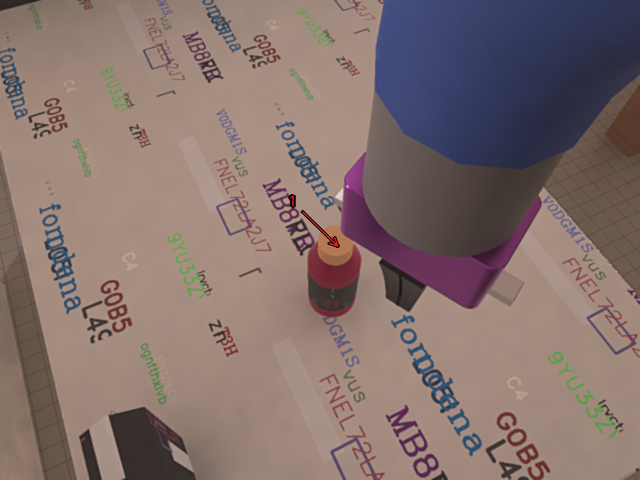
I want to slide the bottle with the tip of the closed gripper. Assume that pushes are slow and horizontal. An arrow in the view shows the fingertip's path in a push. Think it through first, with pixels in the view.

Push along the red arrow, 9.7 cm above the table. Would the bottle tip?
Center of mass: (333, 273)
Path: (302, 211) to (337, 246)
The push is 9.7 cm up, and the edge of the base is 2.2 cm past the center of mass.
Tipping takes table friction over about 0.2, and most tables have more.
Answer: Yes
